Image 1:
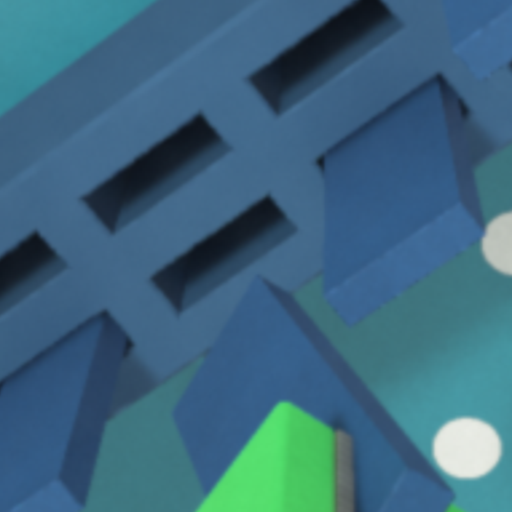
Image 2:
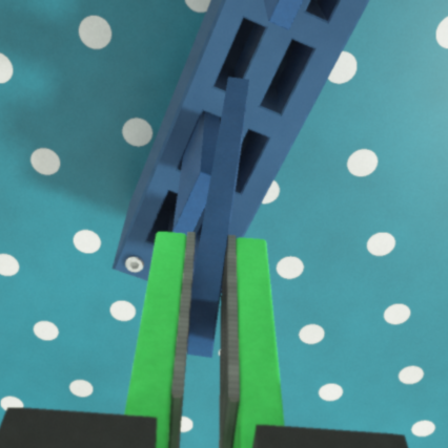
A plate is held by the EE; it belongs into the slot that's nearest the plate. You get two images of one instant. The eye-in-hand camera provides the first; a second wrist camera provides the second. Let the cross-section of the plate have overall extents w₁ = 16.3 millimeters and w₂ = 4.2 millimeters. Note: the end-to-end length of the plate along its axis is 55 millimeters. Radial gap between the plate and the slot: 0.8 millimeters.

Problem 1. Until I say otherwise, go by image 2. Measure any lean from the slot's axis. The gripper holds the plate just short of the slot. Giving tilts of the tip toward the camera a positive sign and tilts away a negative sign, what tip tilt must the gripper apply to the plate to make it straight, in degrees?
-17.1°

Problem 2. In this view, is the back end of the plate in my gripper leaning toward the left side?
Yes

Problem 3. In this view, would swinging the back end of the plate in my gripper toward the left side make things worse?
Yes

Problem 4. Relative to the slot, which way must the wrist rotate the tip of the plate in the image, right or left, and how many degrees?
Left, 6.9 degrees

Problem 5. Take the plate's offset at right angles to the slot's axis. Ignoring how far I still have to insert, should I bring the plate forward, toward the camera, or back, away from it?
I should bring it forward.

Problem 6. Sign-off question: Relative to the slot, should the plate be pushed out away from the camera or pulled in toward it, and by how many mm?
In toward the camera, 3 mm

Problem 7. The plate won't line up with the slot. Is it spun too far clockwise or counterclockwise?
It's spun 18.6° too far counterclockwise.

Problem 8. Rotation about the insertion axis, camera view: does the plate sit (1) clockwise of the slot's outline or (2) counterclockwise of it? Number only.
2

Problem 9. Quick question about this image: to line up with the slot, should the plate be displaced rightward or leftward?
It should be displaced rightward.

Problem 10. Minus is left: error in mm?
-1 mm
